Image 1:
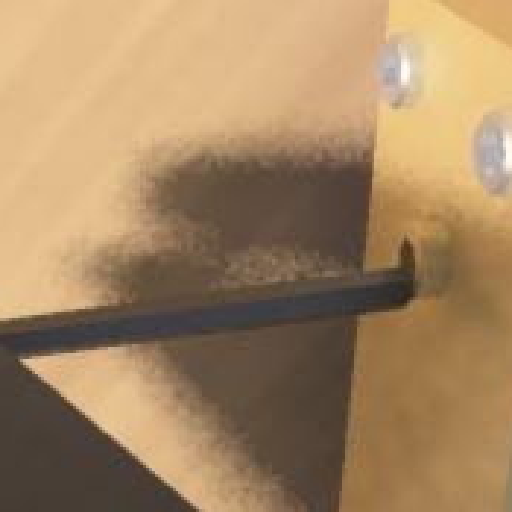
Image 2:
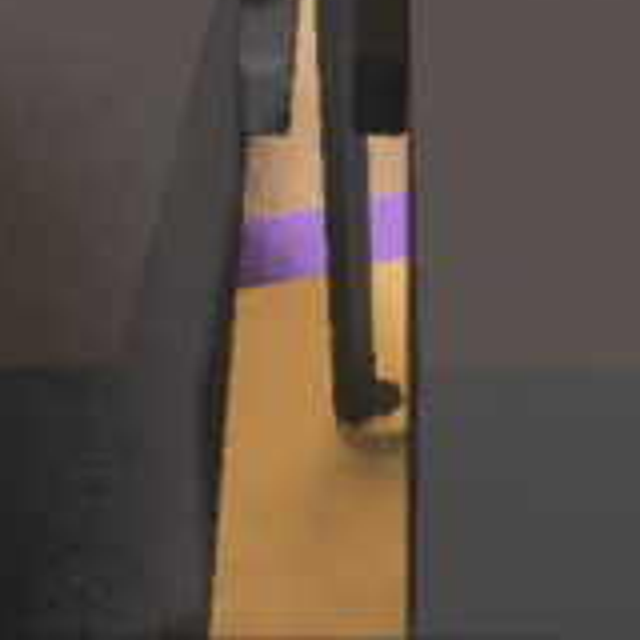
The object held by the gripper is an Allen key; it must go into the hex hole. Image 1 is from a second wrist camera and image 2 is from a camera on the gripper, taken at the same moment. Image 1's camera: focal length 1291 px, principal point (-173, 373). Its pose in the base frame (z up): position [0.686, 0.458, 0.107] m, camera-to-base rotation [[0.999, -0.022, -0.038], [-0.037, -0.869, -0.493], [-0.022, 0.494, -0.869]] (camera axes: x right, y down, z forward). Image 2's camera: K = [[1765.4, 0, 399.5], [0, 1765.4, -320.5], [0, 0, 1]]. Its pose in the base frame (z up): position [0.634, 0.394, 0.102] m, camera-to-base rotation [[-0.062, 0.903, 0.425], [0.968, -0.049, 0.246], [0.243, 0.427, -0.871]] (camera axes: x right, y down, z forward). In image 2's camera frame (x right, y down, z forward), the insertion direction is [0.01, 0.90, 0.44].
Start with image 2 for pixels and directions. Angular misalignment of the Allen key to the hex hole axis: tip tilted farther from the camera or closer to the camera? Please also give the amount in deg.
3° farther
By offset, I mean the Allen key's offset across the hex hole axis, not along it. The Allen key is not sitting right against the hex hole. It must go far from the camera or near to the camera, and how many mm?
Far from the camera, by 1.0 mm.
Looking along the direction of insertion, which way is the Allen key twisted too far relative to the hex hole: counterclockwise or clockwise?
clockwise
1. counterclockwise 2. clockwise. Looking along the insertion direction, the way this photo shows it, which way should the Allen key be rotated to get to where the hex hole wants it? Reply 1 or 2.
1
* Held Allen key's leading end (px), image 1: (404, 287)
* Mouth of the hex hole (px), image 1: (407, 259)
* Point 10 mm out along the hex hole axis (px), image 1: (263, 273)
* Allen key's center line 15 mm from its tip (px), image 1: (193, 315)
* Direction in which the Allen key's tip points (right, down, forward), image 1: [0.99, -0.13, -0.03]
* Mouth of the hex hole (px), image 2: (380, 397)
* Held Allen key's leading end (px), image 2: (355, 408)
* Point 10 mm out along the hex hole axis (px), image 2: (377, 280)
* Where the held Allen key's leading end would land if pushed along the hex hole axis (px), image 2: (355, 411)
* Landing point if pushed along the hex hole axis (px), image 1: (407, 287)
